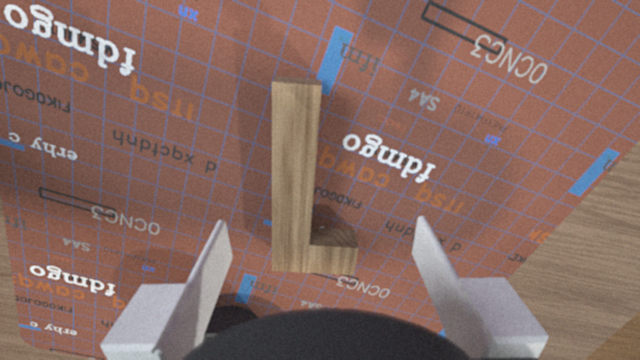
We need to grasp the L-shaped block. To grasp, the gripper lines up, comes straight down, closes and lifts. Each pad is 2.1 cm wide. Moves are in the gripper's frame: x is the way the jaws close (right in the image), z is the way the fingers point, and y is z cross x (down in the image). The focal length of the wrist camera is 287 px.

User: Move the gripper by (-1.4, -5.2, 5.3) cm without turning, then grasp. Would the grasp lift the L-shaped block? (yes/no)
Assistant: yes
